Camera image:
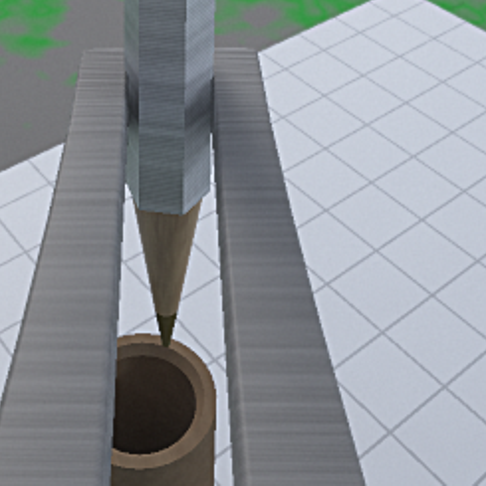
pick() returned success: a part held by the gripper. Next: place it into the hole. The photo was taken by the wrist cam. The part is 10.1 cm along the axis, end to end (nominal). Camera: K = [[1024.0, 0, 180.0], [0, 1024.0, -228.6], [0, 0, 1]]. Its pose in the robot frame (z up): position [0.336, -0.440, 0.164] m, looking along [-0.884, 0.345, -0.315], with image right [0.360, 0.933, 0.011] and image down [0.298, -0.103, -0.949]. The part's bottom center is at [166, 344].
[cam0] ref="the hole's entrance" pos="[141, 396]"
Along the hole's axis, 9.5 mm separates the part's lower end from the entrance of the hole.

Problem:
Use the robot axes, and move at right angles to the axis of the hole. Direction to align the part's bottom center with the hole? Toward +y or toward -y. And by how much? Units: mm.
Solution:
-y, 3 mm
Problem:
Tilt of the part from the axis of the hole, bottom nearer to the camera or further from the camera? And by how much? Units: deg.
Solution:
nearer, 0.4°
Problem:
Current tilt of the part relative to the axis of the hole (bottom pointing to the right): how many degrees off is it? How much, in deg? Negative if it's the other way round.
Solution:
0.0
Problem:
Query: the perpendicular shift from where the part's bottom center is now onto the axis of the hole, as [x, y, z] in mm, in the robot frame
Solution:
[-1.7, -2.8, 0.0]
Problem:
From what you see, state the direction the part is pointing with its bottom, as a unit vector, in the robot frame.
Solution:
[0.01, 0.00, -1.00]
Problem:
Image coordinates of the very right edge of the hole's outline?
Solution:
[196, 395]
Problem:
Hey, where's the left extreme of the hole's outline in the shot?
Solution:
[85, 396]
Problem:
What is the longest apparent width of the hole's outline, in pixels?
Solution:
111 px
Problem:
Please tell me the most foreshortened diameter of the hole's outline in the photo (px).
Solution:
98 px
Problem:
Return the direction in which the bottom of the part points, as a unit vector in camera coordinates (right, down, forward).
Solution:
[-0.01, 0.95, 0.31]
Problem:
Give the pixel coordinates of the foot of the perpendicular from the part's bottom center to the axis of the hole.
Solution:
[141, 340]
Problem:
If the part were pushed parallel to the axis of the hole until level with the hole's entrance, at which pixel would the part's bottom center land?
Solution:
[165, 400]
